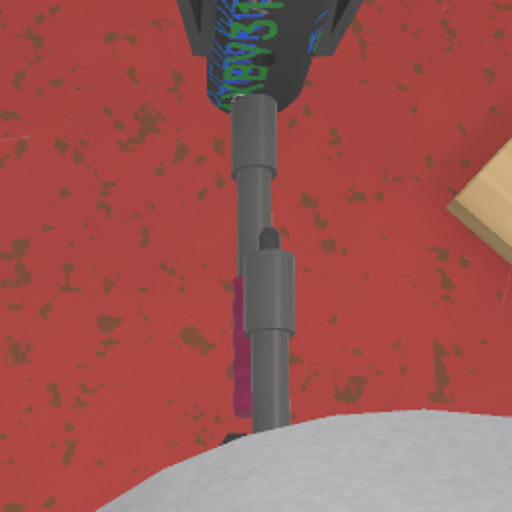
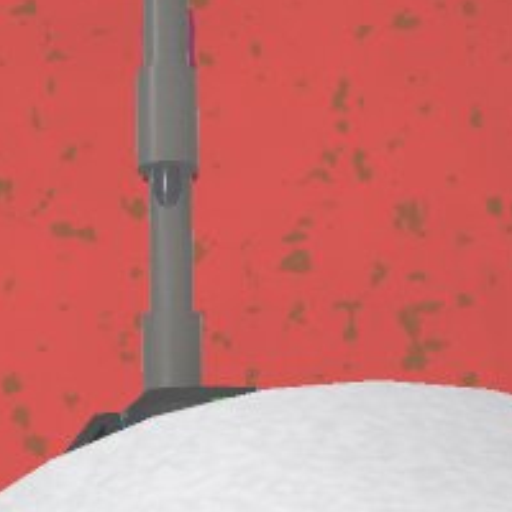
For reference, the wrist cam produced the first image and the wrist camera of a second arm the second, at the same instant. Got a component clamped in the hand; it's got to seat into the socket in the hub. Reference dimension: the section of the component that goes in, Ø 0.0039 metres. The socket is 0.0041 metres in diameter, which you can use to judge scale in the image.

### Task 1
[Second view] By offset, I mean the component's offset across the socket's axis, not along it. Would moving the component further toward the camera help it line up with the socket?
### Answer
Yes
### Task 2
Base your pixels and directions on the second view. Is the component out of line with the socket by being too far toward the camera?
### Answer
No
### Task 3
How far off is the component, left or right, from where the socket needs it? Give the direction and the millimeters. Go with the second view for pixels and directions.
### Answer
2.2 mm left
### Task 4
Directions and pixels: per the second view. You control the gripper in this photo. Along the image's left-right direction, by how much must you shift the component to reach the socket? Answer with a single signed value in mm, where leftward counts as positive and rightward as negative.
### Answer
-2.2 mm
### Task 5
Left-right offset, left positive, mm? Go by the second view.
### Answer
2.2 mm
